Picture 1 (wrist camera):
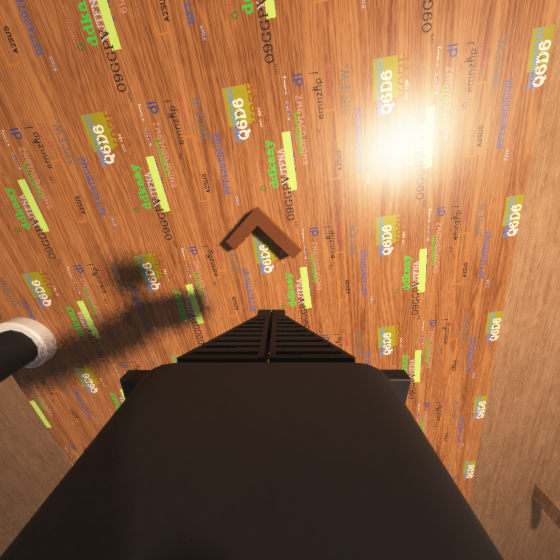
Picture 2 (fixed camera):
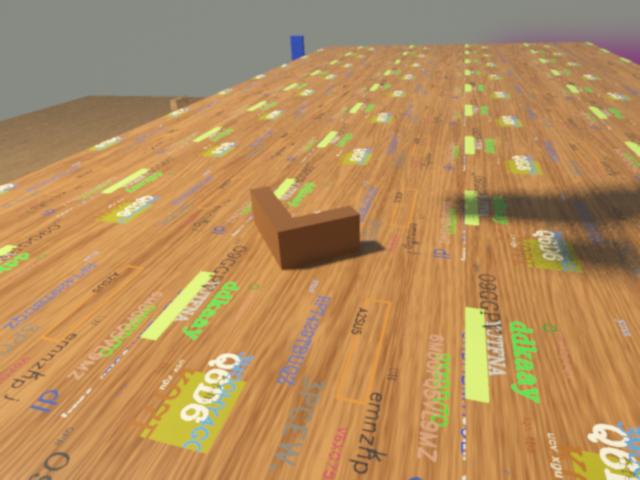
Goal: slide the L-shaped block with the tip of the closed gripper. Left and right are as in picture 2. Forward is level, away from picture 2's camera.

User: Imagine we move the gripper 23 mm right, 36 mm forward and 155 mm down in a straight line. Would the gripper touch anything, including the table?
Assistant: No
